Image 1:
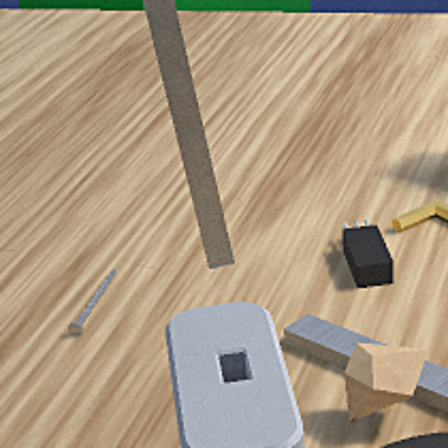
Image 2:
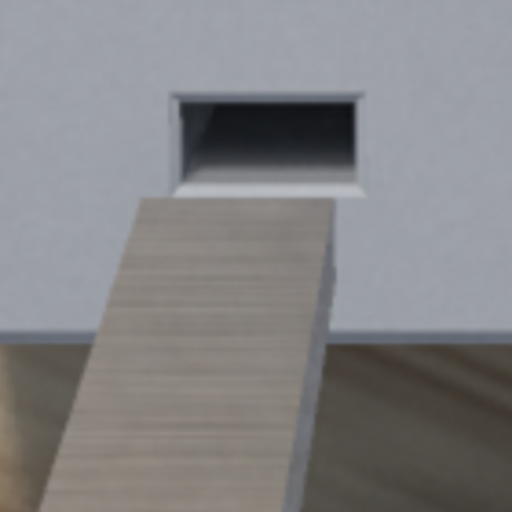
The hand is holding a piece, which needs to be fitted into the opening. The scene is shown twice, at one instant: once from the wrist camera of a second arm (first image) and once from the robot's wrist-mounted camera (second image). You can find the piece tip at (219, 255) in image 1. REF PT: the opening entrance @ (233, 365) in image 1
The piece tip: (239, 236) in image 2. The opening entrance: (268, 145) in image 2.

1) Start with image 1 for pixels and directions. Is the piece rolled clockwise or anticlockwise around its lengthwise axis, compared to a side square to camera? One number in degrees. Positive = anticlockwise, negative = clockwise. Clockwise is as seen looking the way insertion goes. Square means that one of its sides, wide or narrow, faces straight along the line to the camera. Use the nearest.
0
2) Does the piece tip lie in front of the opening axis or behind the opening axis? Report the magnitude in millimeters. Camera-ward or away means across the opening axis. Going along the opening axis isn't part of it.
0.1 mm in front
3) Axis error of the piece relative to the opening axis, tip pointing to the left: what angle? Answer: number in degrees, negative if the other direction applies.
-6
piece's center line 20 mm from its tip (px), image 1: (196, 157)
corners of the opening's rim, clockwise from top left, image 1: (217, 353), (242, 349), (249, 377), (223, 381)
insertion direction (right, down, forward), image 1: [0.07, 0.79, 0.61]
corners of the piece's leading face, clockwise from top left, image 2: (152, 202), (325, 203), (326, 270), (154, 270)
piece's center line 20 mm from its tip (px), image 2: (209, 363)
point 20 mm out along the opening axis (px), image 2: (245, 216)
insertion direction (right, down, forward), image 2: [0.00, -0.26, 0.97]
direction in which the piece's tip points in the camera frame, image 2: [0.01, -0.35, 0.94]
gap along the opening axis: 25.2 mm
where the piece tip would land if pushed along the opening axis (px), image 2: (268, 145)
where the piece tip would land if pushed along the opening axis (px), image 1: (233, 365)
